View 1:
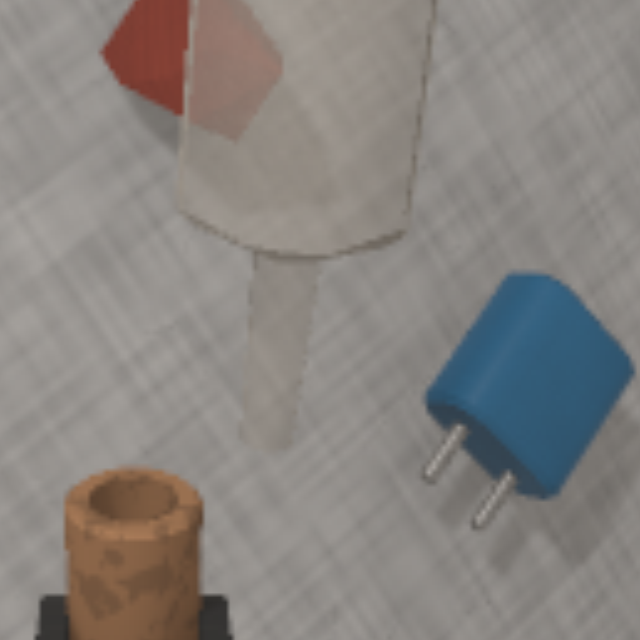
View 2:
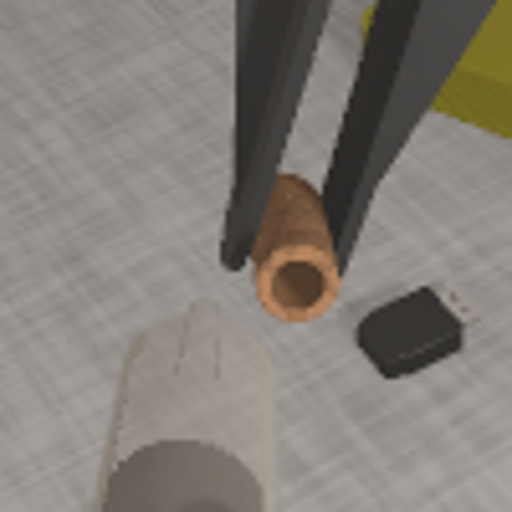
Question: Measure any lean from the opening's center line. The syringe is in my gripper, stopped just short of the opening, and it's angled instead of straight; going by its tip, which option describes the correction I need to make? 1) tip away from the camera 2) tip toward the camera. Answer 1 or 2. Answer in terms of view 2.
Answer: 2

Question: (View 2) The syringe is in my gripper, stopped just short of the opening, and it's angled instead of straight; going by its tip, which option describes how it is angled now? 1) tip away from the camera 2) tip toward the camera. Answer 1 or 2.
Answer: 1

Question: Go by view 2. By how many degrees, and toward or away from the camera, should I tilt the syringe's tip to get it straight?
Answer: 2 degrees, toward the camera.

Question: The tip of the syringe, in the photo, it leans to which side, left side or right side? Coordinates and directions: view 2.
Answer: right

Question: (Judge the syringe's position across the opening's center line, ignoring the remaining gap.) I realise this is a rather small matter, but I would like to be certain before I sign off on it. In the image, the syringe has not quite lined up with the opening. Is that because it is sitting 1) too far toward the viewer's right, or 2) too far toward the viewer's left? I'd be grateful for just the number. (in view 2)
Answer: 2

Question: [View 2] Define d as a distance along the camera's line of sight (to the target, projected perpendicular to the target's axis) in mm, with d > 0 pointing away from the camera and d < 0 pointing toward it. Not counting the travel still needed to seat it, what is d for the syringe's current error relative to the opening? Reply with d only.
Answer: 1

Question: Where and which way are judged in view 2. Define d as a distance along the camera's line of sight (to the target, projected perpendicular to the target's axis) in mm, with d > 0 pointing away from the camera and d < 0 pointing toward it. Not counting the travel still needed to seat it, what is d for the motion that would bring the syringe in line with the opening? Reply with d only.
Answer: -1
